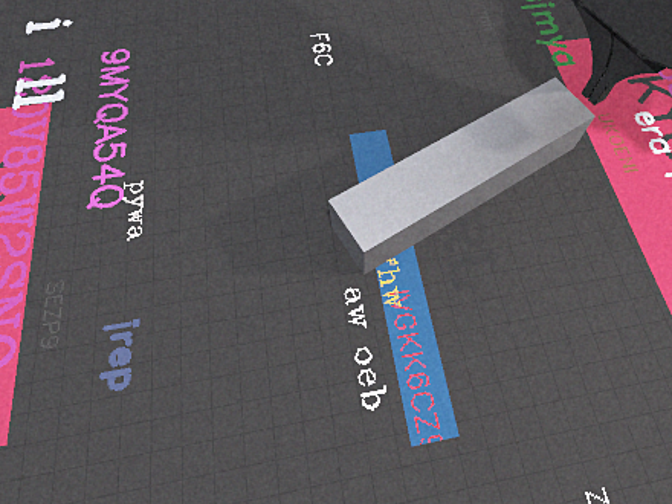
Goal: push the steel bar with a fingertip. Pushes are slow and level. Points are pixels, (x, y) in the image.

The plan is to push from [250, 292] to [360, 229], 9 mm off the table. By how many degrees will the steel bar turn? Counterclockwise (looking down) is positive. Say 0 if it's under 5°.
0
